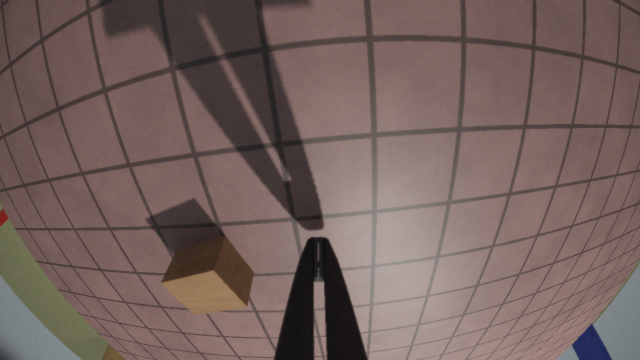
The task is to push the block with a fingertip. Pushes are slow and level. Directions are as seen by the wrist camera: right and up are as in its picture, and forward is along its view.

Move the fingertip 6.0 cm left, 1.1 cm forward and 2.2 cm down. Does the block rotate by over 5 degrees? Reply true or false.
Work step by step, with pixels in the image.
The push goes from (318, 239) to (229, 264).
In the image, it goes mostly left.
The center of mass is at (208, 278). Projected to the push's height, it's at (212, 267).
The push's line passes through the center of mass.
Pushing left, through the center of mass, slides it with almost no turn.
Answer: false

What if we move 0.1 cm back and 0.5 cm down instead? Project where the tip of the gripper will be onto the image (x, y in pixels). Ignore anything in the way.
(318, 247)

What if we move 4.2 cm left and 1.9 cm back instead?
(241, 245)

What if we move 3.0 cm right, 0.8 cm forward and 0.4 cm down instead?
(365, 241)

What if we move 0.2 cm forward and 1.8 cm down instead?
(318, 266)

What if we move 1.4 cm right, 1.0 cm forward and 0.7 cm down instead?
(339, 246)
